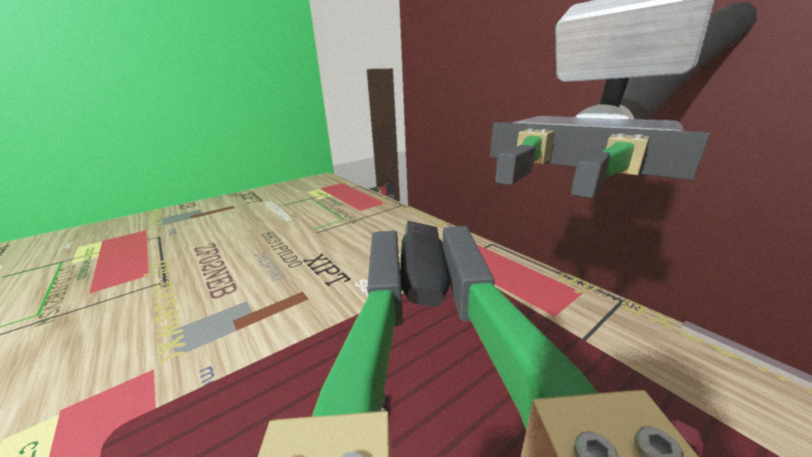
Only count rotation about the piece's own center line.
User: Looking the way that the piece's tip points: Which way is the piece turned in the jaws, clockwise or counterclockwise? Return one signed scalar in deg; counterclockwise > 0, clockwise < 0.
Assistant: -16

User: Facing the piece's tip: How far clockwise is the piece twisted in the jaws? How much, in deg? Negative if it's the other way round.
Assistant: -16

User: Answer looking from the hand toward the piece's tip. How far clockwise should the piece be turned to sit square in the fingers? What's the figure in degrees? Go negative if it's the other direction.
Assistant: -16

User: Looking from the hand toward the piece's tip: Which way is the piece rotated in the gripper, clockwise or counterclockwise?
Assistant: Clockwise
